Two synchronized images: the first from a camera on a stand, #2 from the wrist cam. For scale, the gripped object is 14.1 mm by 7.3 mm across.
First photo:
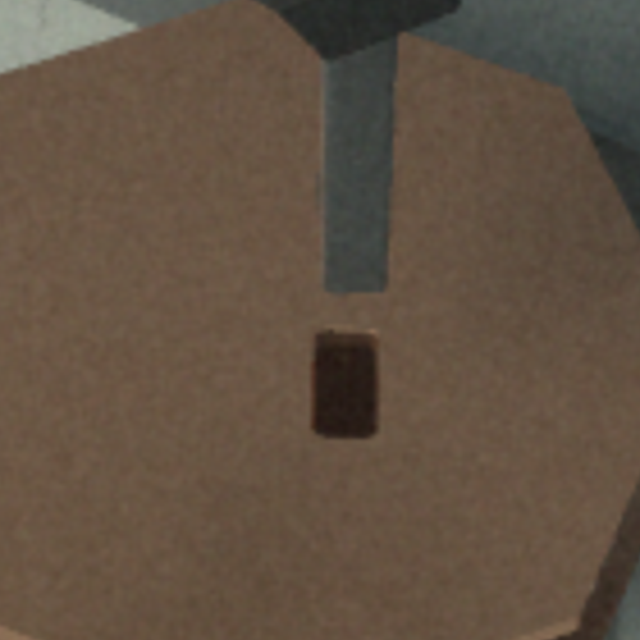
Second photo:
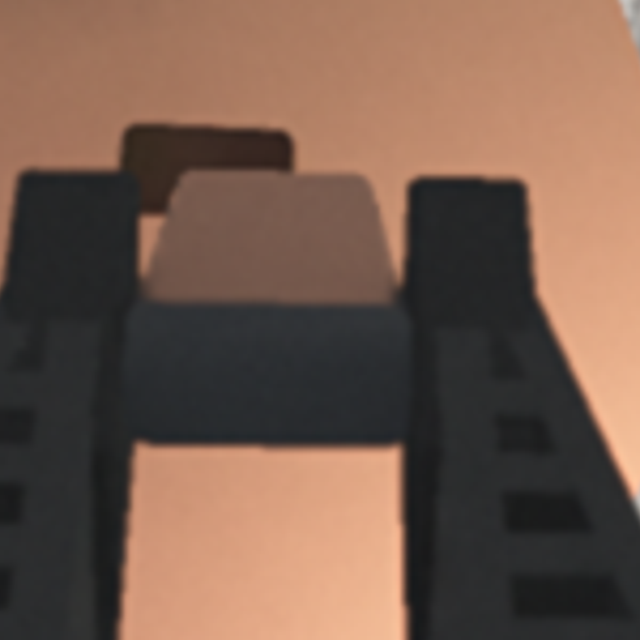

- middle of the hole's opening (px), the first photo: [345, 382]
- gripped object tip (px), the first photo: [352, 240]
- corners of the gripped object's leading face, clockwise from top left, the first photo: [318, 188], [384, 187], [388, 293], [321, 294]
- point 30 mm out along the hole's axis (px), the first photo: [351, 249]
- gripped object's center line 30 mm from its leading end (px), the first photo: [358, 71]
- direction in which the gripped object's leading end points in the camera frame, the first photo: [0.00, 0.59, 0.81]
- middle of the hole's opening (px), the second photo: [206, 172]
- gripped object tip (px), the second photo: [274, 222]
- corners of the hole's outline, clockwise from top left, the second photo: [122, 122], [294, 130], [289, 221], [117, 213]
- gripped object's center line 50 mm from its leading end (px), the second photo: [270, 322]
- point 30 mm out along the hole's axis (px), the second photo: [223, 209]
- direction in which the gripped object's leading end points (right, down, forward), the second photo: [-0.03, -0.02, 1.00]
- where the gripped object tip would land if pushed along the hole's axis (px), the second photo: [245, 174]
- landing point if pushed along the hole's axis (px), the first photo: [345, 407]
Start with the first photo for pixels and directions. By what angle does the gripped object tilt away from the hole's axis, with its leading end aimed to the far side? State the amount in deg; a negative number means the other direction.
-4
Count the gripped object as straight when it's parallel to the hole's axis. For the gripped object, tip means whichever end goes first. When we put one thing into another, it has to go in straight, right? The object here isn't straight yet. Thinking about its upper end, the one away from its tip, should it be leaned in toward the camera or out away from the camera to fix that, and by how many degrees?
In toward the camera, 4 degrees.
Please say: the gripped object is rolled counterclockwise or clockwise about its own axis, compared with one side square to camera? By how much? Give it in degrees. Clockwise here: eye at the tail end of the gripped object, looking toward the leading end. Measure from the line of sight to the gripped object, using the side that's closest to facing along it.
counterclockwise, 3°
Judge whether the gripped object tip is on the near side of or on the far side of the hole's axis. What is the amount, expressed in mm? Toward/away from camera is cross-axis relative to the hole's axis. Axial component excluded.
near side, 3.3 mm
